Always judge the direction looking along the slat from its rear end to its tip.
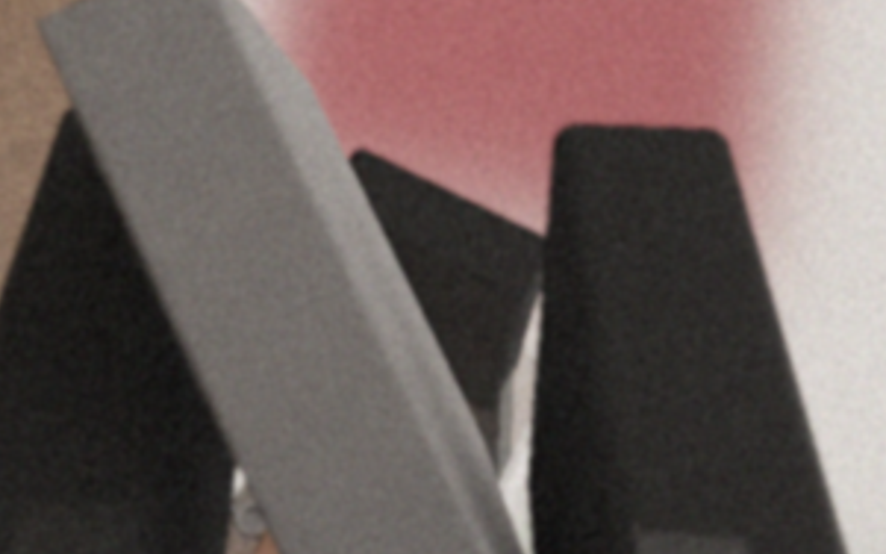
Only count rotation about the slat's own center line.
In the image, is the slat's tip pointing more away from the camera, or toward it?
away
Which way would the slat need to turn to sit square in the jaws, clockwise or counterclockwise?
clockwise
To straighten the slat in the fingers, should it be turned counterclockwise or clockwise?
clockwise
